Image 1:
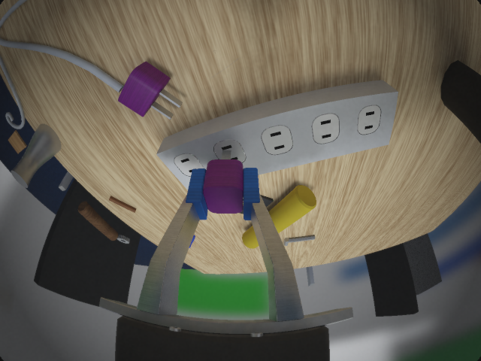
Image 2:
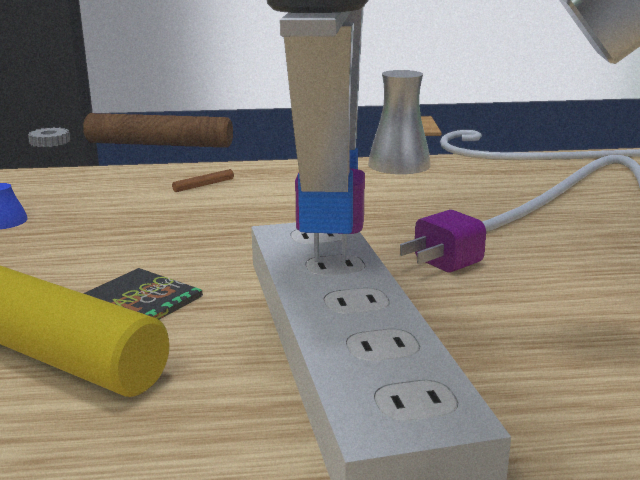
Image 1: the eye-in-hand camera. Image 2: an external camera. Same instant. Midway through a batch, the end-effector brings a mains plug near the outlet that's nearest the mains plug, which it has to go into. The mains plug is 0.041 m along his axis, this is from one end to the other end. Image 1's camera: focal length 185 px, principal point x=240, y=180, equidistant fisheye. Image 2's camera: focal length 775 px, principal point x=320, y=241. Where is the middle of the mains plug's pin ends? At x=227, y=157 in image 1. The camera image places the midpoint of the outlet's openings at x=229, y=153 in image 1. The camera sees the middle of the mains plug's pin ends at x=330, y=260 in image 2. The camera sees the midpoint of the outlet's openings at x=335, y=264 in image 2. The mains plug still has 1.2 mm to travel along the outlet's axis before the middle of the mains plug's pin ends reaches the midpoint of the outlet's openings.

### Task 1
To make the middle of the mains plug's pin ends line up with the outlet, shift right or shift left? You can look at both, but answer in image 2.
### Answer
Right
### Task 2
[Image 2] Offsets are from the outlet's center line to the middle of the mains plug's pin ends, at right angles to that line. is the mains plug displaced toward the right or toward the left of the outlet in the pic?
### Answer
toward the left
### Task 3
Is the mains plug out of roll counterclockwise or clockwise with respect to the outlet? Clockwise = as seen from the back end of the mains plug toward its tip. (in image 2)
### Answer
Clockwise
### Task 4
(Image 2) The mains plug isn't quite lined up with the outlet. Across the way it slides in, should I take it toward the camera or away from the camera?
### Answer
toward
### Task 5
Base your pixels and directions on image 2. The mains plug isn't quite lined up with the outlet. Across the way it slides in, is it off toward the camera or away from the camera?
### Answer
away
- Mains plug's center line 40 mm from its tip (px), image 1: x=224, y=200
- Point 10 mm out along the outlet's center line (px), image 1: x=229, y=162
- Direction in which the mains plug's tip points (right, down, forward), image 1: [0.01, -0.76, 0.65]
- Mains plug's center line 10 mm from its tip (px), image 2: x=330, y=240
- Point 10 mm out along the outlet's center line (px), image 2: x=335, y=244
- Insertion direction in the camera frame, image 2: [0.00, 0.92, 0.39]
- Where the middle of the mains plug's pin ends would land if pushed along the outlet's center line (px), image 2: x=330, y=262
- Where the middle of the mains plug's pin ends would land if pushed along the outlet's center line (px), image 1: x=227, y=156
